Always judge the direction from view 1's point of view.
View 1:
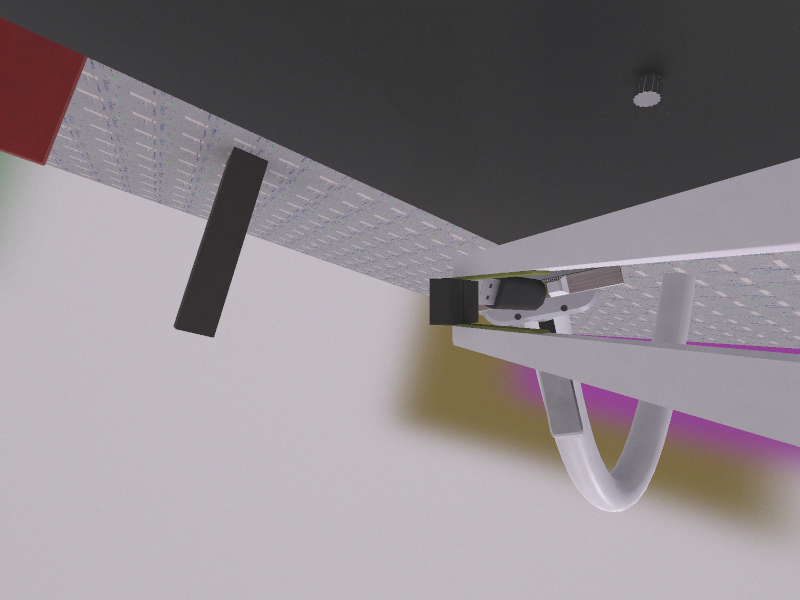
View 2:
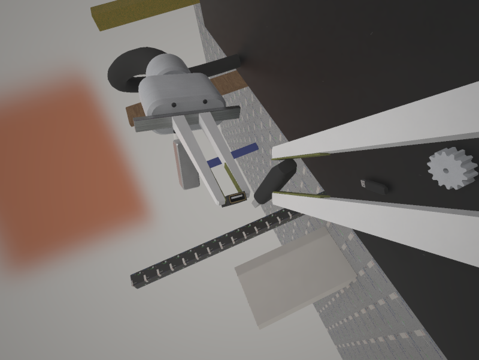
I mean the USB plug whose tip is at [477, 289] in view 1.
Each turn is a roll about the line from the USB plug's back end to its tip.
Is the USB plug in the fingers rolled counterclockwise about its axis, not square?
no
